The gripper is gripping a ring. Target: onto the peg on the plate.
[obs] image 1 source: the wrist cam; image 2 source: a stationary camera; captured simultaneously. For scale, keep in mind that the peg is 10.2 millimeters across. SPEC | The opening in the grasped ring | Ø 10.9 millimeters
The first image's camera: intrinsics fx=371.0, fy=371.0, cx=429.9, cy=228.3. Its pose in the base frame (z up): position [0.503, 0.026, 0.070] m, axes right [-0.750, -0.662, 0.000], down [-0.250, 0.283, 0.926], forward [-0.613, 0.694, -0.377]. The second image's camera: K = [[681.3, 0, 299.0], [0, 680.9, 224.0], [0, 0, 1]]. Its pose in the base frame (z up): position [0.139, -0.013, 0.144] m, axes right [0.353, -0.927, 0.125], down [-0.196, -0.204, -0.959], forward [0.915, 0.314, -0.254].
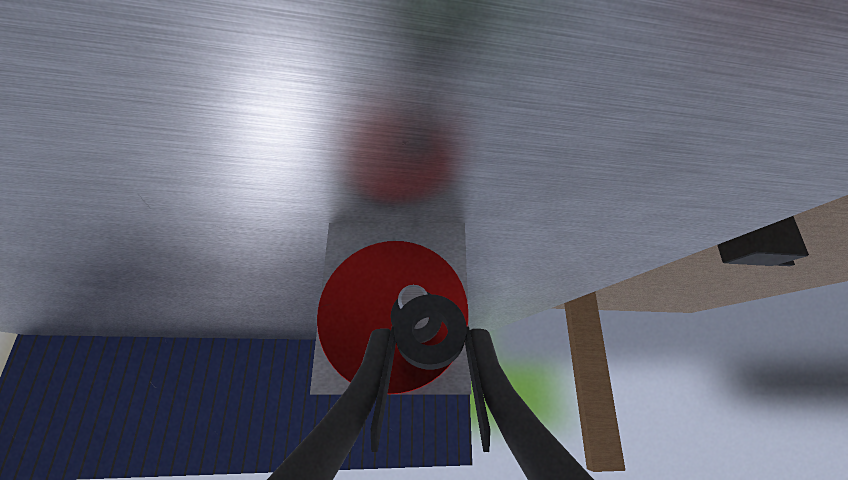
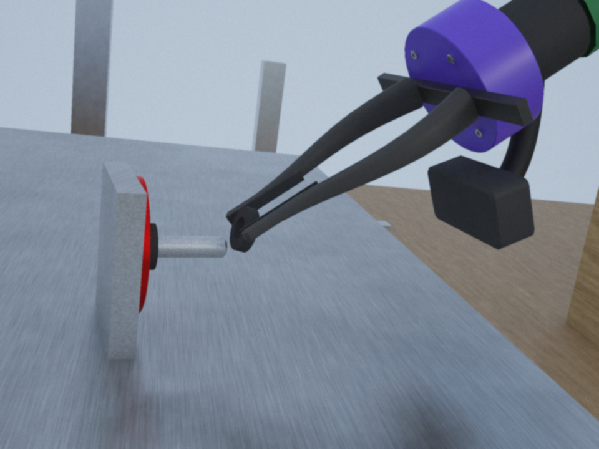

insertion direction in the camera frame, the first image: [0.00, 0.38, 0.93]
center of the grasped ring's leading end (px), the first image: [430, 333]
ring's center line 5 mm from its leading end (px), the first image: [430, 327]
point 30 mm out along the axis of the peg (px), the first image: [408, 275]
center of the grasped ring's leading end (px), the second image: [239, 227]
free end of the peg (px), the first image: [413, 299]
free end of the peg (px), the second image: [225, 247]
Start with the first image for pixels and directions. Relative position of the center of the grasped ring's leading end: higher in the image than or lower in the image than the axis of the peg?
lower
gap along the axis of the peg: 4.3 mm
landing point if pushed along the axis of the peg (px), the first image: [430, 335]
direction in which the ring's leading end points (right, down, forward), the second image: [-0.86, -0.25, -0.44]
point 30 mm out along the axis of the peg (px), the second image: [283, 247]
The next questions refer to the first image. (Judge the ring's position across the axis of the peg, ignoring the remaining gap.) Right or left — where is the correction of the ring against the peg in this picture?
Left
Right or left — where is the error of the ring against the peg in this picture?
Right
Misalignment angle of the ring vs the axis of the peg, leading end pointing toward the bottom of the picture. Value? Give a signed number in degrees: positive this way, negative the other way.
+14
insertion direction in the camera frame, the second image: [-0.93, -0.02, -0.37]
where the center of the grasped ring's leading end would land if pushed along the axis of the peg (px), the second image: [230, 227]
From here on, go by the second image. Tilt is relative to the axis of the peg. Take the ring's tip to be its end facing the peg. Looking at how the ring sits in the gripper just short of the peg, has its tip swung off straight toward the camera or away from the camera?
Its tip has swung 6° toward the camera.
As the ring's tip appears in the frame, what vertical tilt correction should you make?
Tip tilted down
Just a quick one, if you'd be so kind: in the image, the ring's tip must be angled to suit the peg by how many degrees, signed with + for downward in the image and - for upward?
+13°
